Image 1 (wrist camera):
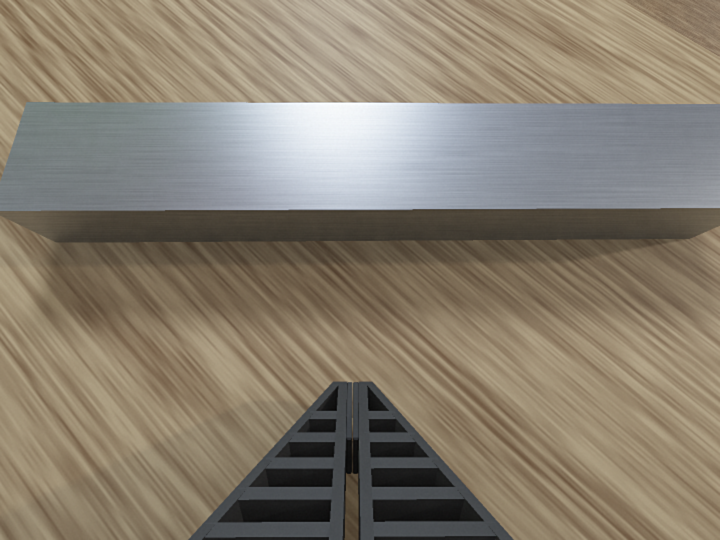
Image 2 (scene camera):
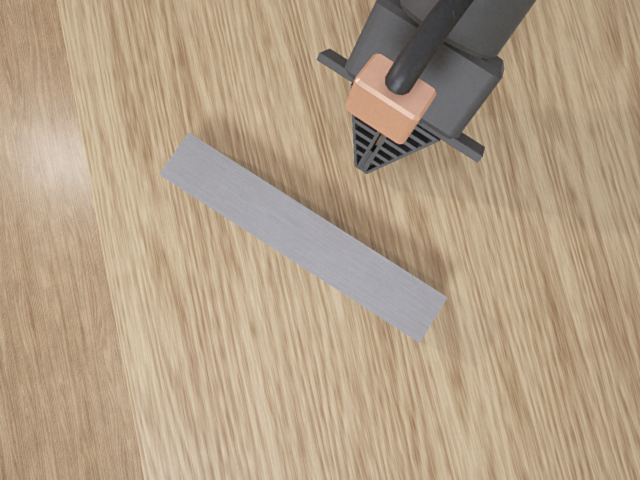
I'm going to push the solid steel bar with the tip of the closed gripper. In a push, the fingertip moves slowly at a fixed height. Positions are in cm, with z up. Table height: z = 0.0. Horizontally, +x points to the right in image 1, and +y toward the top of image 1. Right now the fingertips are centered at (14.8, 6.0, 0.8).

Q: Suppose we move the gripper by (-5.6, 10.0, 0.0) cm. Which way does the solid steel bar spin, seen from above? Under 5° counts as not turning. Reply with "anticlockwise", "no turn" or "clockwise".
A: clockwise
